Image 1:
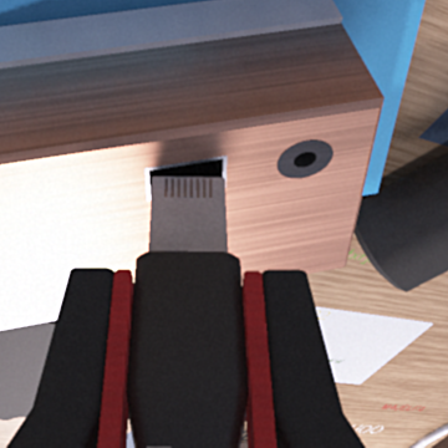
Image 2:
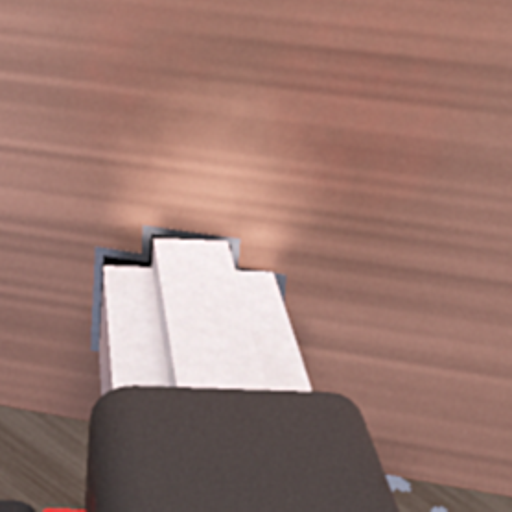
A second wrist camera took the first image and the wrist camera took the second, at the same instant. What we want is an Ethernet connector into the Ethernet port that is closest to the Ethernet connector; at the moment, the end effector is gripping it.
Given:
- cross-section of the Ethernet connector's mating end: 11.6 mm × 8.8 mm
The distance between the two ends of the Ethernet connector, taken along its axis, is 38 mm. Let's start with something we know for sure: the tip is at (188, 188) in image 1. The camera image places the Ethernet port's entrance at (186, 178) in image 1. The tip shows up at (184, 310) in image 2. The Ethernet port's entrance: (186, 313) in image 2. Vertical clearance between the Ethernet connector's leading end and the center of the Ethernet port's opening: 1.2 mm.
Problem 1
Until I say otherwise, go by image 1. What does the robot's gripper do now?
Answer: Tilt the Ethernet connector's back end 11° right, pivoting on its tip. Move the Ethernet connector 1 mm toward the camera. Then guide it straight in.
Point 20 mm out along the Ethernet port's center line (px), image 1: (213, 295)
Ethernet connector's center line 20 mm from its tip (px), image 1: (187, 310)
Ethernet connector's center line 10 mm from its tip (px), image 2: (205, 422)
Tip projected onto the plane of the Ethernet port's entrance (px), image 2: (186, 298)
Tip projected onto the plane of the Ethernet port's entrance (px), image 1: (186, 182)

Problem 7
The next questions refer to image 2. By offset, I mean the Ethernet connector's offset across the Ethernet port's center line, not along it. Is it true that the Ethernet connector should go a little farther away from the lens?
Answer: Yes

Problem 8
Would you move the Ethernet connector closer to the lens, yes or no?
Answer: No
